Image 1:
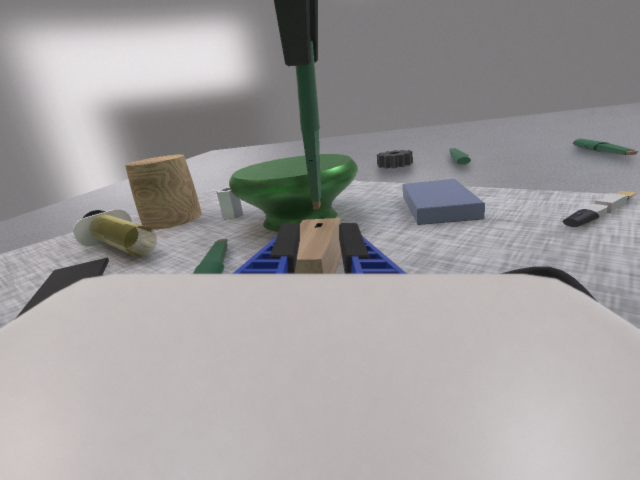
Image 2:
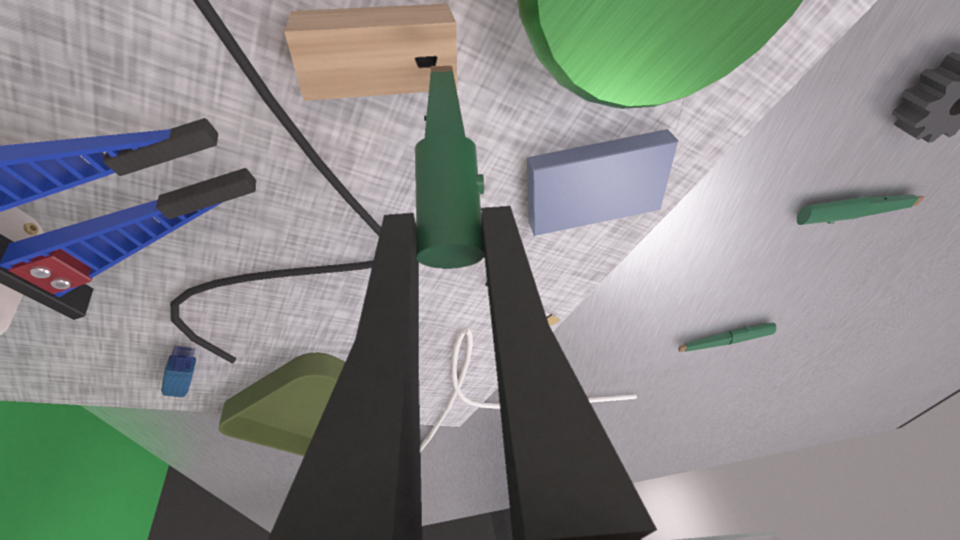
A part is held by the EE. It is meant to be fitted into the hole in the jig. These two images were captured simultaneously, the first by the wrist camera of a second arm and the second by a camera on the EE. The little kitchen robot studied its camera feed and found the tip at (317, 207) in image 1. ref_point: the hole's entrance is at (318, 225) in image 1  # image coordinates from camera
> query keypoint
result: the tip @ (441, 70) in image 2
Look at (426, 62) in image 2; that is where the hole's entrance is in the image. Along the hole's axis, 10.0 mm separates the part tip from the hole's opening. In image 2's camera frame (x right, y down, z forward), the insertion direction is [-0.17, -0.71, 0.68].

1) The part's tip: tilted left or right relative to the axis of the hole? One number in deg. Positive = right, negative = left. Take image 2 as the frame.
7
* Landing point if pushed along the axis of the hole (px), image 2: (438, 59)
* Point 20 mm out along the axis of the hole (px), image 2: (432, 85)
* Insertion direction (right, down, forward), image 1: [0.12, 0.92, 0.36]
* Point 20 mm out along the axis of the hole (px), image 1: (314, 193)
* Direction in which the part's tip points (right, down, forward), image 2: [-0.07, -0.77, 0.63]

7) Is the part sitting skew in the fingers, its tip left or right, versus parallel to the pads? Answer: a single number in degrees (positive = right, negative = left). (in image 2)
0

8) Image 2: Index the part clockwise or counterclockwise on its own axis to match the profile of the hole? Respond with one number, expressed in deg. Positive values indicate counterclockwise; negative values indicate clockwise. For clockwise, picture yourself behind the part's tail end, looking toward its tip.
0
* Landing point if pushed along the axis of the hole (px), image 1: (319, 222)

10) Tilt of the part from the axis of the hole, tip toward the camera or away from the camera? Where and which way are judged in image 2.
Toward

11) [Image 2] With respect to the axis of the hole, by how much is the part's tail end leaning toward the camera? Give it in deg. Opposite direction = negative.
-3
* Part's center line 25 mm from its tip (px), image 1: (313, 167)
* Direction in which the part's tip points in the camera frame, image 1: [0.07, 0.88, 0.47]
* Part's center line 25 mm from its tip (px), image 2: (443, 108)

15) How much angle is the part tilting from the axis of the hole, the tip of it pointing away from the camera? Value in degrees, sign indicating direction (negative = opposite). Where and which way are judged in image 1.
7

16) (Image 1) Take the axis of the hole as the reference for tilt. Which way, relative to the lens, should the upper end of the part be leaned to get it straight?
Away from the lens
